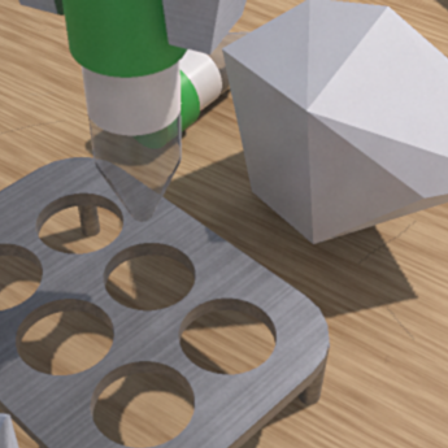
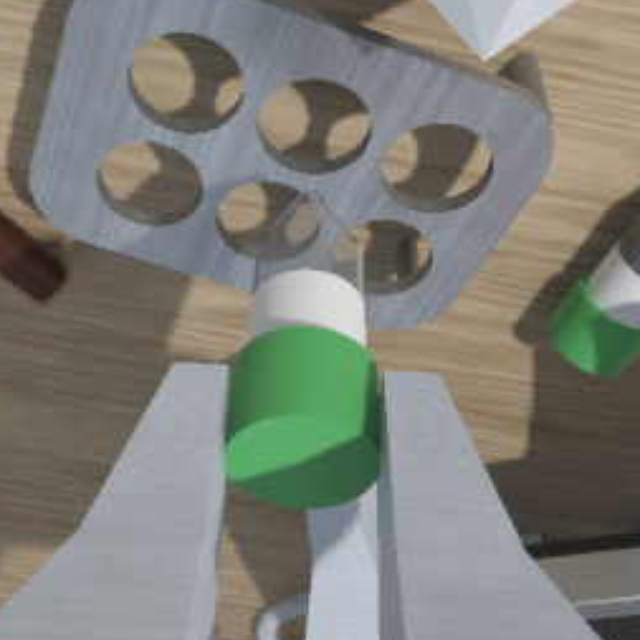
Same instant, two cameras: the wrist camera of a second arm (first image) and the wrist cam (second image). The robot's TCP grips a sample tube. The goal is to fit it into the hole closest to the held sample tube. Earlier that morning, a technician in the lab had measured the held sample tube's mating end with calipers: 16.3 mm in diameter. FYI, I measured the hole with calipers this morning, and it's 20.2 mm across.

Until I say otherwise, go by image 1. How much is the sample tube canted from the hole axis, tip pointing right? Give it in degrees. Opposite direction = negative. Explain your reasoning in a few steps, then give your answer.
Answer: Tip at (142, 214)
30 mm back along its center line: (132, 83)
If it were straight, that would be at (130, 83)
The difference has a component of 1.4 px right
At about 5.89 px/mm, that's 1.4 / 5.89 = 0.2 mm
Its back end leans asin(0.2 / 30) = 0° that way
=> 0
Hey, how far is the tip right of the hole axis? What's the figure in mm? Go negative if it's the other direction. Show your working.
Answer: Tip at (142, 214), hole at (149, 275)
Gap along the axis ≈ 18.5 mm
Pushed straight in, it lands at (147, 278)
Its miss has a component of 1.8 px left
Scale that way ≈ 4.61 px/mm
Offset = 1.8 / 4.61 = 0.4 mm
=> -0.4
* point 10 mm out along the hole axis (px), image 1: (146, 242)
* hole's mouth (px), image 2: (314, 128)
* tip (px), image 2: (311, 199)
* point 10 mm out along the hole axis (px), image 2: (312, 163)
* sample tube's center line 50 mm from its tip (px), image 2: (302, 450)
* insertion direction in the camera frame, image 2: [0.07, -0.69, 0.72]
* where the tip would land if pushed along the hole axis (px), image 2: (314, 132)
